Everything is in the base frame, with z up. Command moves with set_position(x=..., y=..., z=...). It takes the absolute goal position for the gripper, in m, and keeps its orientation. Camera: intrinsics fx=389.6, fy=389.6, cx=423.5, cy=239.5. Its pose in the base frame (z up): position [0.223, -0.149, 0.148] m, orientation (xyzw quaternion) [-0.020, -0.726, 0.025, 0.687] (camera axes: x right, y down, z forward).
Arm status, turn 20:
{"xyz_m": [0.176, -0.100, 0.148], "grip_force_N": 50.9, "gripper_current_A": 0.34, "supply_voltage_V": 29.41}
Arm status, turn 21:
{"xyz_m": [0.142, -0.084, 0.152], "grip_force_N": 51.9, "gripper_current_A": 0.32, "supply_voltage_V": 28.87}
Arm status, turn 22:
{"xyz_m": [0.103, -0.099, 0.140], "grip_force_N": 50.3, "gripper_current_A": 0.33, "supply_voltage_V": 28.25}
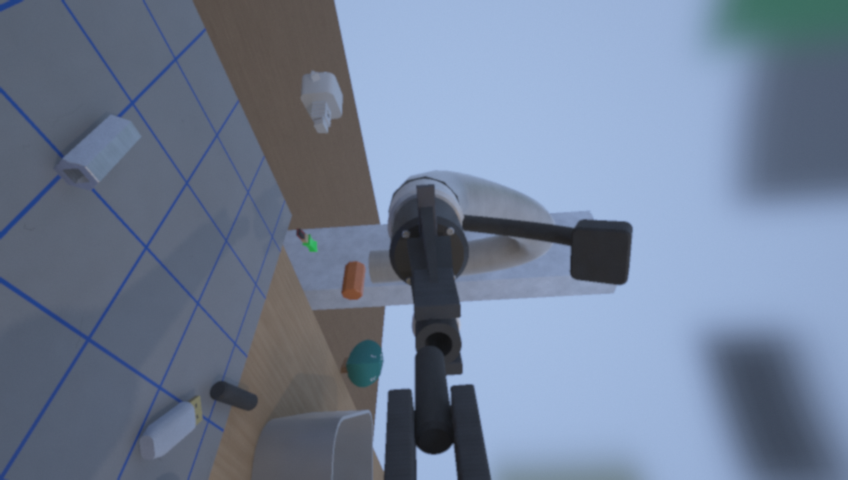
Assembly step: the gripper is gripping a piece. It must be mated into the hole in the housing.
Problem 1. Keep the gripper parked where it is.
set_position(x=0.103, y=-0.099, z=0.140)
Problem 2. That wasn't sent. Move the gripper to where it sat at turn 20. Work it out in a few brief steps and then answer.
Now at [0.103, -0.099, 0.140]
Move by [0.073, -0.001, 0.008]
x: 0.103 + 0.073 = 0.176
y: -0.099 - 0.001 = -0.100
z: 0.140 + 0.008 = 0.148
Final answer: set_position(x=0.176, y=-0.100, z=0.148)
